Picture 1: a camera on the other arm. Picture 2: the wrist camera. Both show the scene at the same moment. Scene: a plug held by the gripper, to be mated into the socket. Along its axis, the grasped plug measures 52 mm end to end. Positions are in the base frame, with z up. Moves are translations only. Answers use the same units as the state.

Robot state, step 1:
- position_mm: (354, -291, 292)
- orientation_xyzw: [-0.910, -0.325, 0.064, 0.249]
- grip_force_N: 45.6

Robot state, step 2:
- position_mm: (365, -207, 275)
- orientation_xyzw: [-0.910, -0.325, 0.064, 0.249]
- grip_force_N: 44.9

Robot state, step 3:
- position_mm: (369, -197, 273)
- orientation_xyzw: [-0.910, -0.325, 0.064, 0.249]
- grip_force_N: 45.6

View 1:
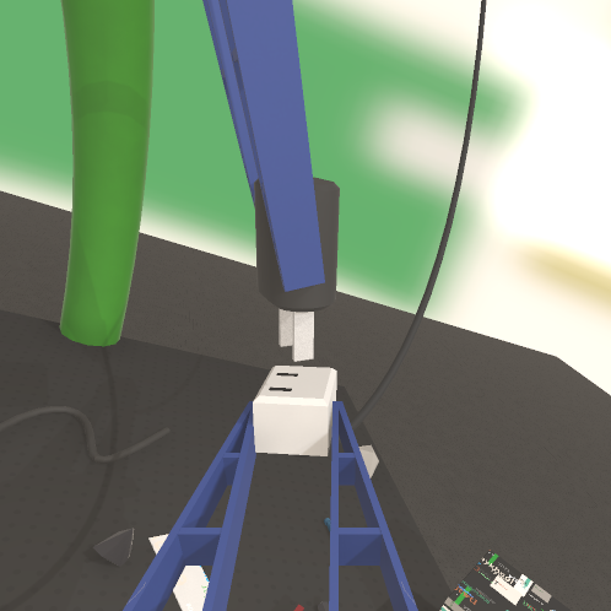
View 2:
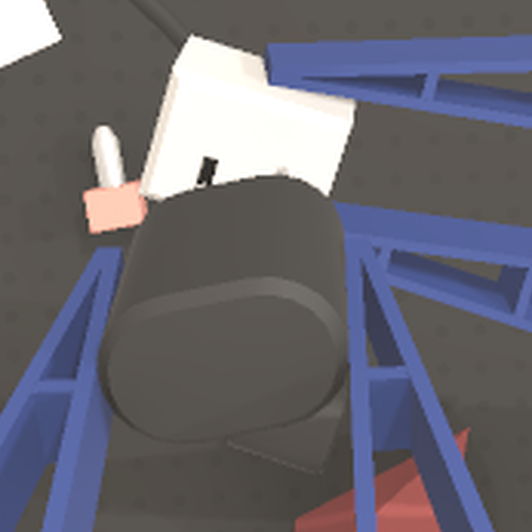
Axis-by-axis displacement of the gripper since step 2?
(4, 10, -2)
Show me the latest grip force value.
45.6 N
